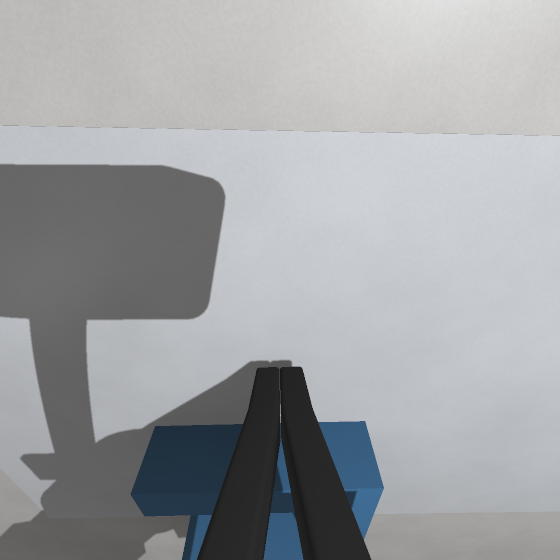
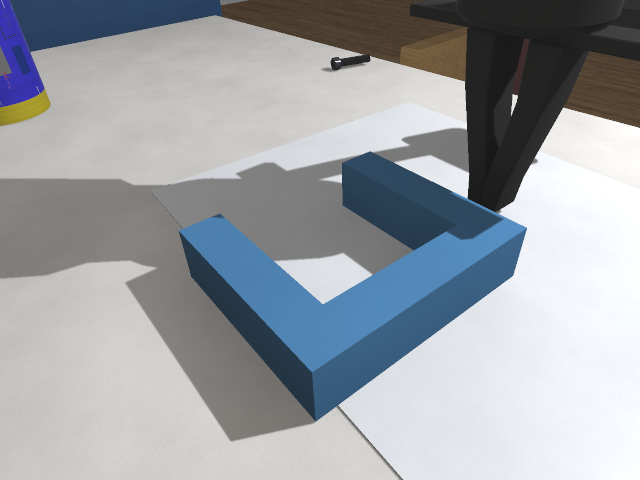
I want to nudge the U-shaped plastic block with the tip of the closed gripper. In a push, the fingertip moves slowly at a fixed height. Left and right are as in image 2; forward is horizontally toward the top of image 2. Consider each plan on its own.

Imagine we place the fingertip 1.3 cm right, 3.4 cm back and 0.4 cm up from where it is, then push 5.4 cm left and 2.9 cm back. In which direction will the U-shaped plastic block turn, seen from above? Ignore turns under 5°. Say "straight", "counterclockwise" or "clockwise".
clockwise

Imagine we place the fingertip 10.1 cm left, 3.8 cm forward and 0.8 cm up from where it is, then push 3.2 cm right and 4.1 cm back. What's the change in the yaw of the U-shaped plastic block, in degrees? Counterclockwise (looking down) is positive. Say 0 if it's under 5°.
-12

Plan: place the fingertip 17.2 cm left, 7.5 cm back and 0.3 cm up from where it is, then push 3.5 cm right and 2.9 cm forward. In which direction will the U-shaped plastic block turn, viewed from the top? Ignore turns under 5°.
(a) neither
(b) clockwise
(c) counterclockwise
b

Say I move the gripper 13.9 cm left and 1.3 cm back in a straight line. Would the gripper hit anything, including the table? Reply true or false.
true

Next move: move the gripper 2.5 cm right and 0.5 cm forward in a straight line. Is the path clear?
Yes.

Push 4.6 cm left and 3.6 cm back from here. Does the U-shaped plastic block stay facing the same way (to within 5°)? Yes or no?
Yes

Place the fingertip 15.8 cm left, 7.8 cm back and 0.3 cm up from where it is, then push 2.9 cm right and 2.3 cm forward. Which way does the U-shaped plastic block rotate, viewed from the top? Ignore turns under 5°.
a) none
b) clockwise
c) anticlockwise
b

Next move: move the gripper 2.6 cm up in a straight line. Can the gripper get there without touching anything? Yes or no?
Yes

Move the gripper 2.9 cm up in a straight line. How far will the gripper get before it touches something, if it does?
All the way

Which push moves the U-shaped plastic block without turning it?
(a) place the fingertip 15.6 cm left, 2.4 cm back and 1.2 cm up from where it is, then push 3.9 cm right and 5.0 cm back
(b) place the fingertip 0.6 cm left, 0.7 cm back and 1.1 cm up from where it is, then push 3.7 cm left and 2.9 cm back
(b)

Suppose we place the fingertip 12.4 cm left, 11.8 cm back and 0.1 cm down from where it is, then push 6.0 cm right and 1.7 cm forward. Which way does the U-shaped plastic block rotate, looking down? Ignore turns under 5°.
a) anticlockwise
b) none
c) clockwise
a

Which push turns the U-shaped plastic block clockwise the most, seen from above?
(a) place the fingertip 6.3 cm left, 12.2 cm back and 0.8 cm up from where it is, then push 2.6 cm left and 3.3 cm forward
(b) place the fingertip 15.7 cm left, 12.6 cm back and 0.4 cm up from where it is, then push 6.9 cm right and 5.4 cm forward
(a)
